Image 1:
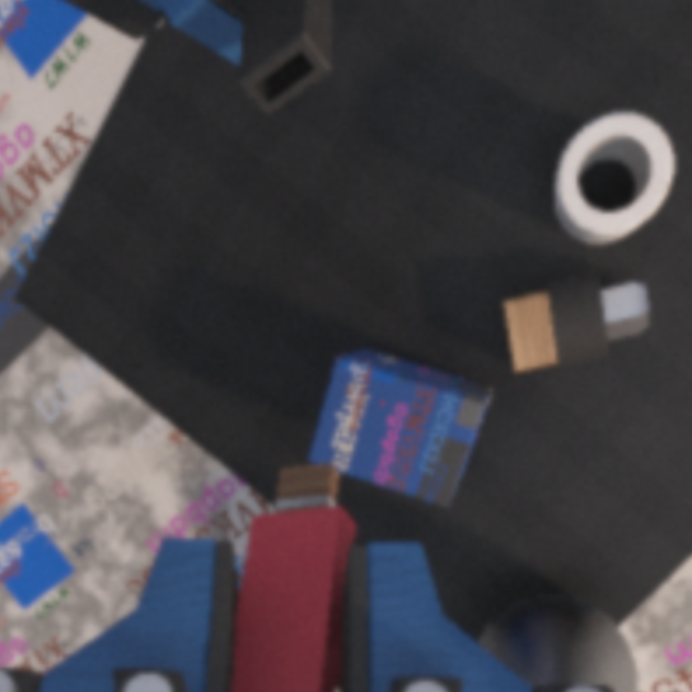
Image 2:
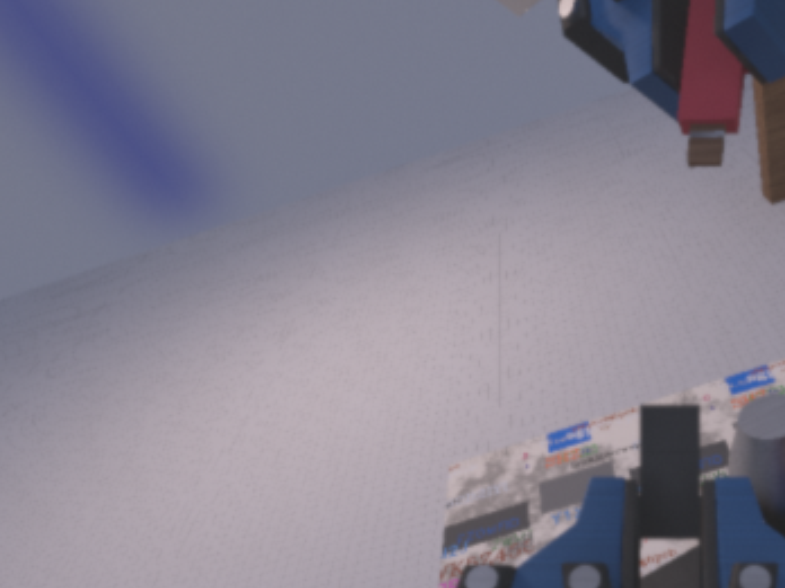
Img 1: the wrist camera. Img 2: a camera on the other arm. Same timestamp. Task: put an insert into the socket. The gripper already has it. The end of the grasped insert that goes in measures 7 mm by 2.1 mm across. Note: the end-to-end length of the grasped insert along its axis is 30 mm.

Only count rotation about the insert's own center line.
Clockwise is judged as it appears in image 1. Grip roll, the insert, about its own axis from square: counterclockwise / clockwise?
Counterclockwise

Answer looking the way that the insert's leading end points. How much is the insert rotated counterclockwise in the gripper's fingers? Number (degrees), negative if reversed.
25

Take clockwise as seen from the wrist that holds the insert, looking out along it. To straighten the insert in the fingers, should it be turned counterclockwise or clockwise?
Clockwise

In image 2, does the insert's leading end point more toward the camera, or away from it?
Toward

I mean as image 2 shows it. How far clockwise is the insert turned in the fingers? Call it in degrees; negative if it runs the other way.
25
